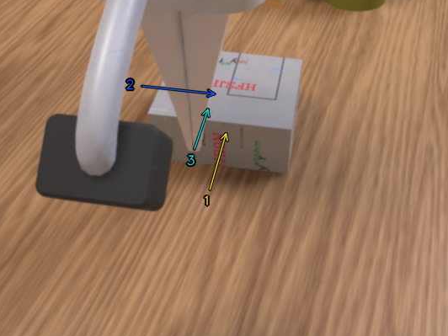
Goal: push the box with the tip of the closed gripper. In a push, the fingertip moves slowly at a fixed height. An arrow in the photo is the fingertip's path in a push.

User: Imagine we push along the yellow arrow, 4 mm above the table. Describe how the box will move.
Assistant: It slides along with almost no turn.
